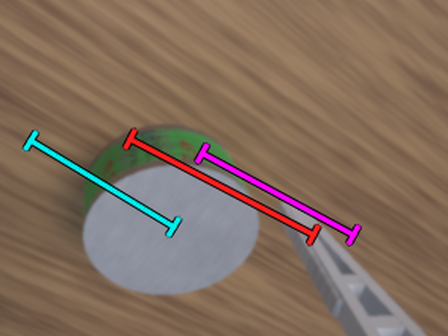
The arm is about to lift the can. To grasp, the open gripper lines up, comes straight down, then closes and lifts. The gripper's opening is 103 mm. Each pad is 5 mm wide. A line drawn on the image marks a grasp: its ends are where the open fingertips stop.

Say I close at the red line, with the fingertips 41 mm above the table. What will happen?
The fingers miss it, and close on air.
